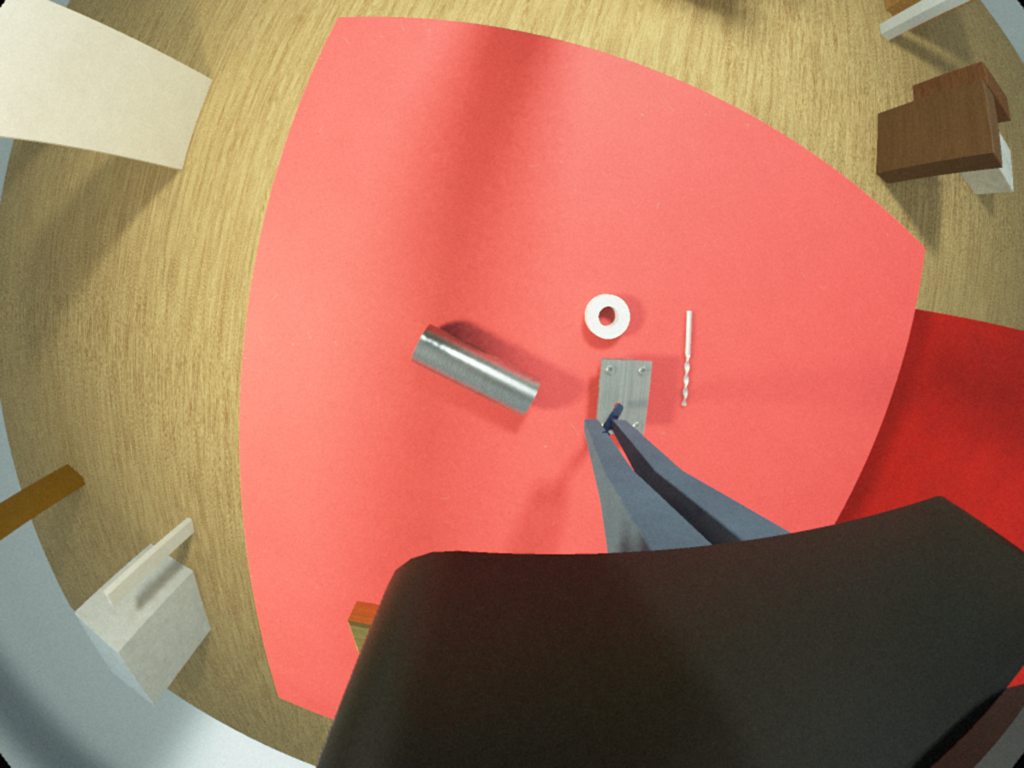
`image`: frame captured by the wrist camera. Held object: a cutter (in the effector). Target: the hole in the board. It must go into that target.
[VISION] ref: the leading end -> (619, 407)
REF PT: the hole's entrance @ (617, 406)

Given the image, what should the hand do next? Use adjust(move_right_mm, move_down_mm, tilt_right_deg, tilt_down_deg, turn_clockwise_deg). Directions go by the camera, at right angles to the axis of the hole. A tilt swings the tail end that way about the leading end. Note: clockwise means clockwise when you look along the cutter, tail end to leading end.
adjust(0.9, 1.5, 20, 8, 0)
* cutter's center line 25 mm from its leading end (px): (614, 415)
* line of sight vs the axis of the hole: 23°
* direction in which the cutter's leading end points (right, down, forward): [0.36, -0.09, 0.93]
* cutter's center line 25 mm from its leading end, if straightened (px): (630, 422)
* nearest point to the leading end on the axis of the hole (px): (620, 410)
